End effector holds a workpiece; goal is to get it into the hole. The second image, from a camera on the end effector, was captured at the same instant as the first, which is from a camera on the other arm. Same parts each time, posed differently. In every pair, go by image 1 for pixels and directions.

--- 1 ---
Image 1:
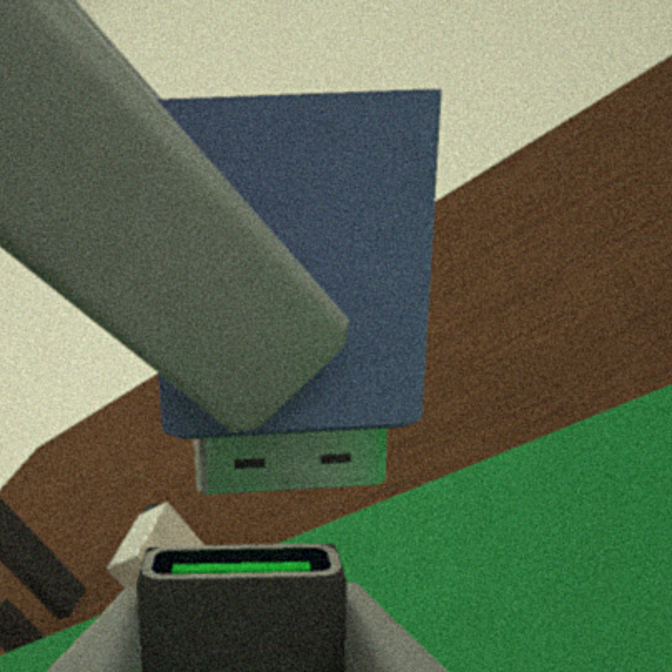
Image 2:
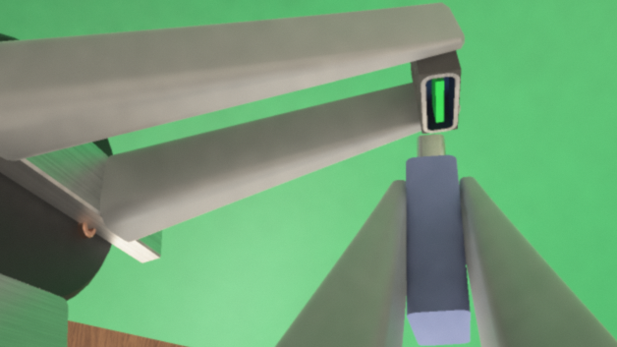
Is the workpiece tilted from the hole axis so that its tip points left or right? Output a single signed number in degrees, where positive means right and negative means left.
1

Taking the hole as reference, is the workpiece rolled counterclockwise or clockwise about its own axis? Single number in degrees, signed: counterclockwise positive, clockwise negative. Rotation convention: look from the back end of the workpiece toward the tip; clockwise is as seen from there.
3

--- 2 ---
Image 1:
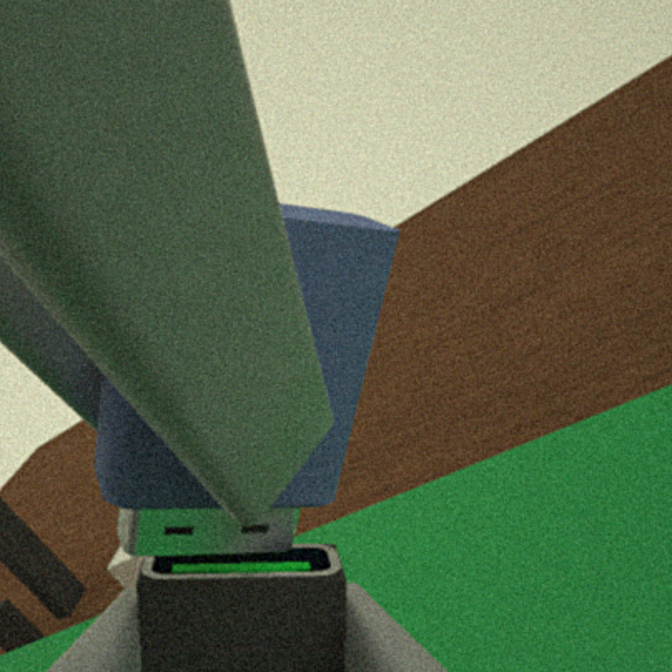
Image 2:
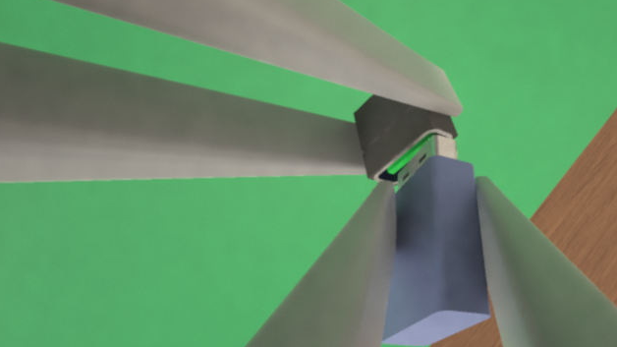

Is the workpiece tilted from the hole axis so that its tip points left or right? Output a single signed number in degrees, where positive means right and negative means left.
-10

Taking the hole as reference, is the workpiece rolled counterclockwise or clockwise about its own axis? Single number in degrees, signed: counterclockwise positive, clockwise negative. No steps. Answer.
18

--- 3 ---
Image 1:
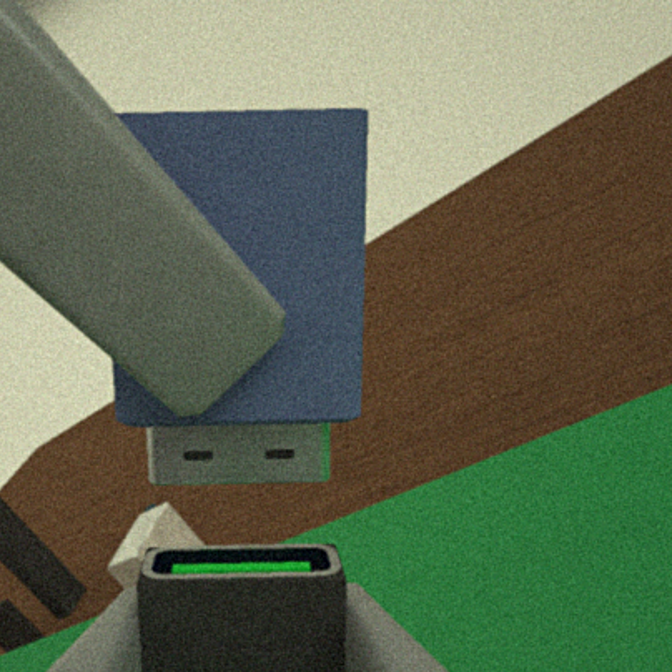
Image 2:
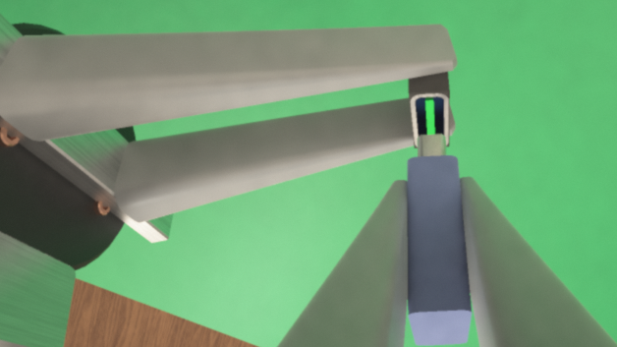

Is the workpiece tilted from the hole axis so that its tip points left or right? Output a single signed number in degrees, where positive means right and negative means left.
0

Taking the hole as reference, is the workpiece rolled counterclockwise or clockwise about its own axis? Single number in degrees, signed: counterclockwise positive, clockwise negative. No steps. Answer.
0
